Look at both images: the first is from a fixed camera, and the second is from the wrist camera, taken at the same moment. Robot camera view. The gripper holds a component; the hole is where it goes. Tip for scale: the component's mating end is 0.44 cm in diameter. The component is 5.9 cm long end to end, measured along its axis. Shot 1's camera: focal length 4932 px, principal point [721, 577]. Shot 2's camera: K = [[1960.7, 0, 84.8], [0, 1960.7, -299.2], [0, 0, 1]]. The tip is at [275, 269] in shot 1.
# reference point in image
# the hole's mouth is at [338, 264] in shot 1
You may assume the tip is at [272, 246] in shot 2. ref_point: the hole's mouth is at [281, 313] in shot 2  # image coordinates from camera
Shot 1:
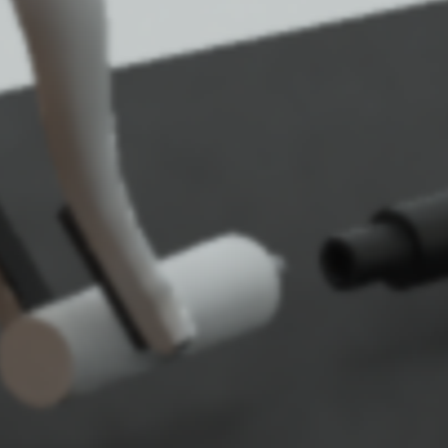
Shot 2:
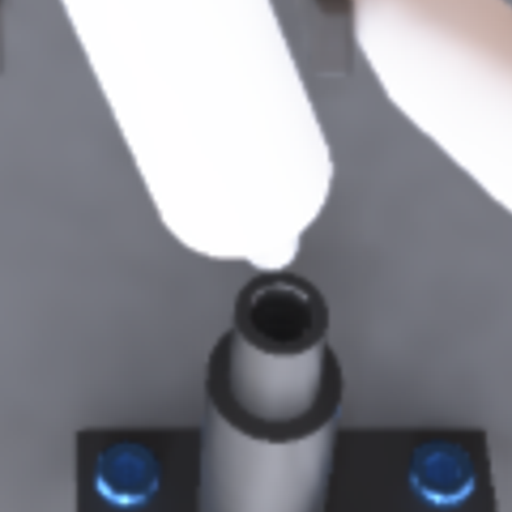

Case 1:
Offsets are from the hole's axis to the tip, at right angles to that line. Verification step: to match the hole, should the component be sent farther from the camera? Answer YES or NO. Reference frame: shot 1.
YES

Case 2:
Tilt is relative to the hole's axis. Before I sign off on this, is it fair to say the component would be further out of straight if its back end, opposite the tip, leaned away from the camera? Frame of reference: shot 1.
No

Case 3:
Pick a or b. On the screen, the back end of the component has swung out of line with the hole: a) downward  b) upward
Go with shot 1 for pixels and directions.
a
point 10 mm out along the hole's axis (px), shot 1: [287, 278]
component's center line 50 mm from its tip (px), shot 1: [76, 346]
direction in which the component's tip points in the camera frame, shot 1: [0.44, -0.25, 0.86]
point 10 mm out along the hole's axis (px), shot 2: [288, 247]
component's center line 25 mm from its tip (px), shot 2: [191, 57]
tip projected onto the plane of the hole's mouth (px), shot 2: [264, 334]
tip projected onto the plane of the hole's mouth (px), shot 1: [344, 251]

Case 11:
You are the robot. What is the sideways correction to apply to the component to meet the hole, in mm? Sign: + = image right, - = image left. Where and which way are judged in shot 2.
+1.2 mm

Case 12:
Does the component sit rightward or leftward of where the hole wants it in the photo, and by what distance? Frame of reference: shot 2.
Leftward, 1.2 mm
